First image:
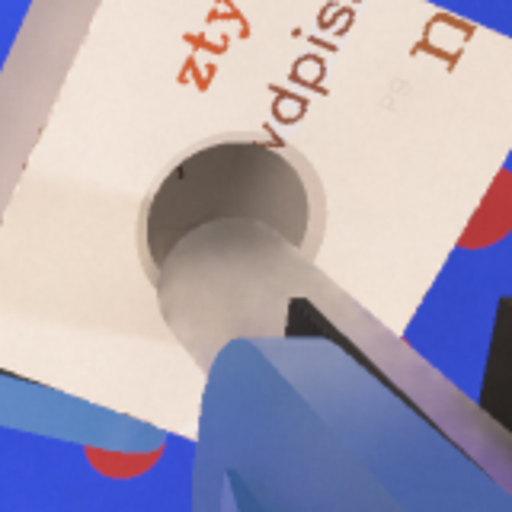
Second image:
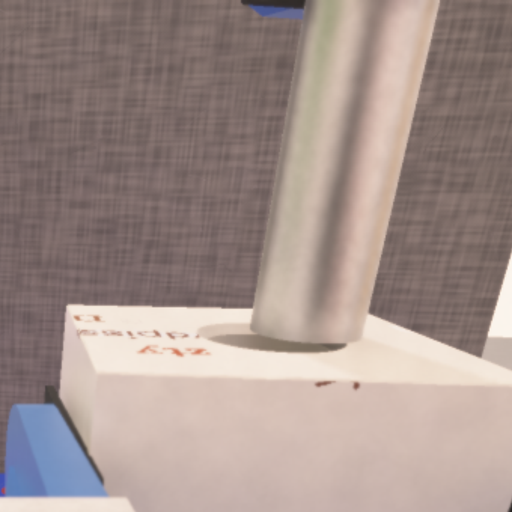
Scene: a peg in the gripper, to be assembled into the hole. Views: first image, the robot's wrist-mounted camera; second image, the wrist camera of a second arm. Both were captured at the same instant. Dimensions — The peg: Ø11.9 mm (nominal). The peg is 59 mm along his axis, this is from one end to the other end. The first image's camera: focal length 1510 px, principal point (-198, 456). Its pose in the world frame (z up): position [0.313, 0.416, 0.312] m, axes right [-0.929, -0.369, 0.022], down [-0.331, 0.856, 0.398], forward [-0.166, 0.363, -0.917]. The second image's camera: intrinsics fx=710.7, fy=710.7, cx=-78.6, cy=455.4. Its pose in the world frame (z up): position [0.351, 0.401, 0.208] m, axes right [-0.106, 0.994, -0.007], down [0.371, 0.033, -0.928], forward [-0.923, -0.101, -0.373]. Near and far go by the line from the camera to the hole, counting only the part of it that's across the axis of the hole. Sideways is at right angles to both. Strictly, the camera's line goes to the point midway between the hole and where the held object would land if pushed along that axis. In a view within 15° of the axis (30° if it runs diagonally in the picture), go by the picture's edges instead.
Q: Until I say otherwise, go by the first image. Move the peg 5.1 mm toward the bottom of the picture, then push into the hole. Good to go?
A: No. That move goes the wrong way. Move the peg 5.1 mm toward the top of the picture. Then push it straight in.
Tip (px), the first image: (227, 285)
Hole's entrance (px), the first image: (231, 226)
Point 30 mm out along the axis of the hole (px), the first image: (358, 348)
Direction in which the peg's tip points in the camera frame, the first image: [-0.02, -0.40, 0.91]
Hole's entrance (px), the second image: (268, 336)
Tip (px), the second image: (304, 332)
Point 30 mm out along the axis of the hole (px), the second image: (324, 42)
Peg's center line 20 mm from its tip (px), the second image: (340, 148)
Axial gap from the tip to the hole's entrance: 0.2 mm
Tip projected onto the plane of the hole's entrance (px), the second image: (303, 334)
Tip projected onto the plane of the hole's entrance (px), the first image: (226, 284)

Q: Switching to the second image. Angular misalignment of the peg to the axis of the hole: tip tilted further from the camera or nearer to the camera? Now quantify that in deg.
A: 0°

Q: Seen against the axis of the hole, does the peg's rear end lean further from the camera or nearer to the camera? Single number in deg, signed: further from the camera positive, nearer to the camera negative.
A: 0
